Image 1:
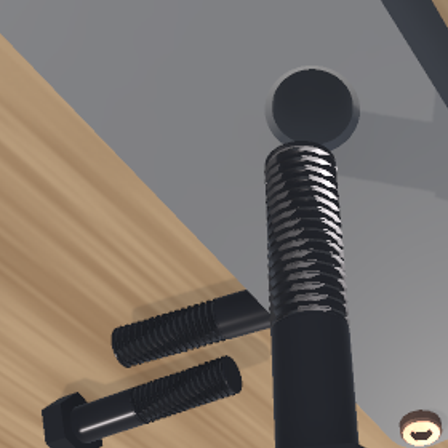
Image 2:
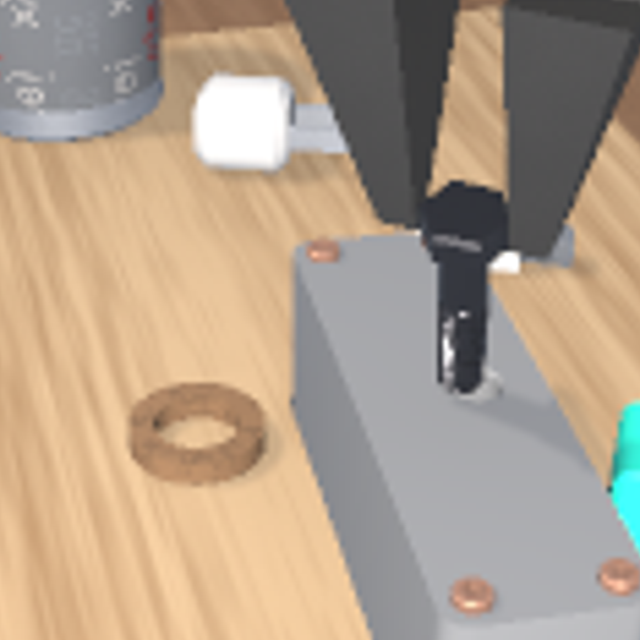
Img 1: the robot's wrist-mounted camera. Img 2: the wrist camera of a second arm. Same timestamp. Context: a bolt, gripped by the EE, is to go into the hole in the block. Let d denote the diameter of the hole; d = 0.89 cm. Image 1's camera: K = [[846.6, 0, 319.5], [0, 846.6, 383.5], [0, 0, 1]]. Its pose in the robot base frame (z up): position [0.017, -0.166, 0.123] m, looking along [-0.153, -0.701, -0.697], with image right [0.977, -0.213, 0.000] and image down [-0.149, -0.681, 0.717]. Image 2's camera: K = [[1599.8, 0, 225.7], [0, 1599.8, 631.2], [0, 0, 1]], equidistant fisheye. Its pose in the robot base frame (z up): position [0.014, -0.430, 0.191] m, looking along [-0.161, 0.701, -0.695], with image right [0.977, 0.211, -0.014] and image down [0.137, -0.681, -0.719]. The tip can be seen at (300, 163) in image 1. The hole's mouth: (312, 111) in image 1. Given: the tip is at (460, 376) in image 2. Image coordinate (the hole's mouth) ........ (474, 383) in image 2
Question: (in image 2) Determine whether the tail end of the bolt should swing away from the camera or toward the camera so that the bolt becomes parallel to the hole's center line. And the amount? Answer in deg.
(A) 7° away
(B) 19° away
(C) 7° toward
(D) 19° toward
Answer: B
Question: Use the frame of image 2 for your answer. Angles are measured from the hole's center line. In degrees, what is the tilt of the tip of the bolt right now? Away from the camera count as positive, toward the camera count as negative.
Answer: +19°
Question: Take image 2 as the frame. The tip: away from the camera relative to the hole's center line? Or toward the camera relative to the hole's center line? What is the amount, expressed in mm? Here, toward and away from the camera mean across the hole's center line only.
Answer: Toward, 3.7 mm
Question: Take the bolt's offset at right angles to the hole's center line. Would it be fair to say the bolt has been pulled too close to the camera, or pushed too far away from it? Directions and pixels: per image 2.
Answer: pulled
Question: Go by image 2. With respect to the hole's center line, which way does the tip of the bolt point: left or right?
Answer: Right
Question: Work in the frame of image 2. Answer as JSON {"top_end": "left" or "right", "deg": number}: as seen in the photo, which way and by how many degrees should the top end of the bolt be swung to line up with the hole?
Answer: {"top_end": "right", "deg": 2}
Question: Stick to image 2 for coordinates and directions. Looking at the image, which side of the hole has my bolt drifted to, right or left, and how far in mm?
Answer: Left, 2.3 mm
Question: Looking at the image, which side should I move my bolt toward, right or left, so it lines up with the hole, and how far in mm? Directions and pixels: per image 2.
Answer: Right, 2.3 mm
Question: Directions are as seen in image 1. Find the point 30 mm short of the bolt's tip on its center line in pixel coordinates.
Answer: (315, 418)
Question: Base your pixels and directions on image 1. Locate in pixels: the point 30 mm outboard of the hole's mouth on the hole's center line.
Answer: (310, 289)
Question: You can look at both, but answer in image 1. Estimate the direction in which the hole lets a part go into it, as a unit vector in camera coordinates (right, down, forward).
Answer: [0.00, -0.72, 0.70]
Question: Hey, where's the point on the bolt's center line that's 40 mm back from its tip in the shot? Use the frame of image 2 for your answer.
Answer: (466, 213)
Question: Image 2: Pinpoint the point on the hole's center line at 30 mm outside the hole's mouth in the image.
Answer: (489, 226)
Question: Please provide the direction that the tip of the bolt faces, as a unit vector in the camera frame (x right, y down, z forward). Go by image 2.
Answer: [0.10, 0.45, 0.89]
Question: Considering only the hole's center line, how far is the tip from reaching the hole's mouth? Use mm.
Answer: 3.6 mm
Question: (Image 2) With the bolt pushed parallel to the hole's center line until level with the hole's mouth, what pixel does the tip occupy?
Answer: (458, 394)
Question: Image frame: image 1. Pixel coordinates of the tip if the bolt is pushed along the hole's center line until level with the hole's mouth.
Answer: (300, 146)
